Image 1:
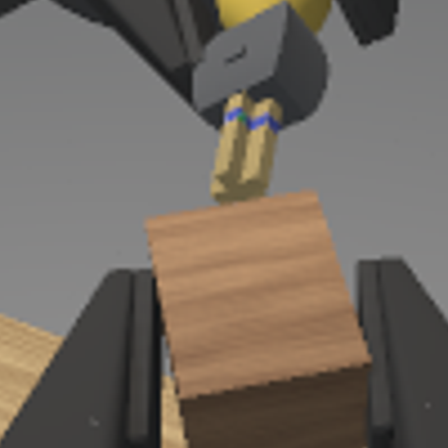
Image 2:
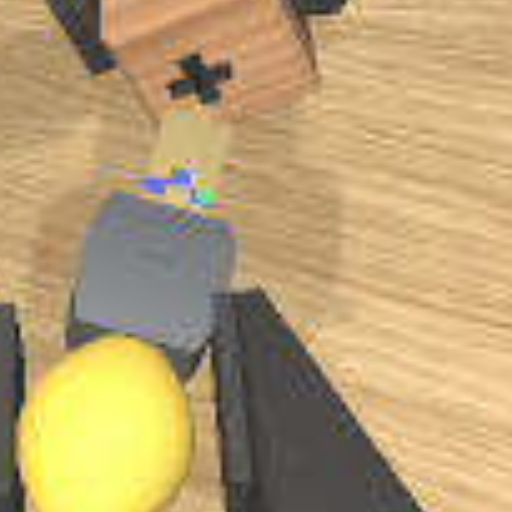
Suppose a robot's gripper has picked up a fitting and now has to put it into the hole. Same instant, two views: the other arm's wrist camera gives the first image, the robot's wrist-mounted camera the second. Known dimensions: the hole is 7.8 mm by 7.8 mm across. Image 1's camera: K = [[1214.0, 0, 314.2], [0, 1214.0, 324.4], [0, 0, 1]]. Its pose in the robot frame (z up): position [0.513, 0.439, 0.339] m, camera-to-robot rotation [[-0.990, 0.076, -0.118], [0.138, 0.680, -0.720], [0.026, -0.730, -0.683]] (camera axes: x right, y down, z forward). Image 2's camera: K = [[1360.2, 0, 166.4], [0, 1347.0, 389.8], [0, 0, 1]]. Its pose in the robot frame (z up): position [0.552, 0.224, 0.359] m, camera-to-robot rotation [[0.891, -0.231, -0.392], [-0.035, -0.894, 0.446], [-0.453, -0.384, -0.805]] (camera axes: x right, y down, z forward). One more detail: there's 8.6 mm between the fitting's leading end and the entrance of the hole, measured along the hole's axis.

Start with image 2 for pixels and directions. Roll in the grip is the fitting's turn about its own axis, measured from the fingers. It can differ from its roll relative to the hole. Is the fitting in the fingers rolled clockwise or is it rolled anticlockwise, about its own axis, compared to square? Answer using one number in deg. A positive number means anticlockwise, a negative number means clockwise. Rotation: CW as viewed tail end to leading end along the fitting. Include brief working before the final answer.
Across its leading end, its midline runs from [164, 114] to [230, 133]
Square in the fingers, that would run from [164, 117] to [231, 129]
So it's rolled about 10° clockwise
Answer: -10
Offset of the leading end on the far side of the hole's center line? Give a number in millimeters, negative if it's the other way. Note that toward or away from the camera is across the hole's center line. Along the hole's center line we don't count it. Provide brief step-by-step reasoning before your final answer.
Image 2: leading end at [197, 123], hole at [200, 80]
Image 1: leading end at [238, 191], hole at [250, 251]
Let g be the gap along the axis, d the offset away from image 2's camera, and s the offset to the right in image 2
s ≈ -0.8 mm
In image 2 it looks 4.7 mm out along the axis: 0.65 g + 0.76 d = 4.7
In image 1 it looks 7.5 mm out along the axis: 0.76 g - 0.64 d - 0.13 s = 7.5
Solving: g = 8.7 mm, d = -1.2 mm
Answer: -1.2
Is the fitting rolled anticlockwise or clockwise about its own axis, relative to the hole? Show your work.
Across its leading end, its midline runs from [164, 114] to [230, 133]
Matched to the hole, that would run from [167, 127] to [228, 120]
So it's rolled about 34° clockwise
Answer: clockwise
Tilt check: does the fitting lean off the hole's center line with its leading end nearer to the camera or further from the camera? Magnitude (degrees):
nearer, 7°
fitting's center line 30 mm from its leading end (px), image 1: [267, 40]
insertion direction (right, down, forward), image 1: [0.23, 0.77, -0.60]
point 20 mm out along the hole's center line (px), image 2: [212, 204]
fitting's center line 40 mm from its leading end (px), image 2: [106, 437]
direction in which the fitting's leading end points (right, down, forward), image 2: [0.23, -0.86, 0.46]
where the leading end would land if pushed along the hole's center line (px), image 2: [192, 72]
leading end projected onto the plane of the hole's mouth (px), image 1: [252, 242]
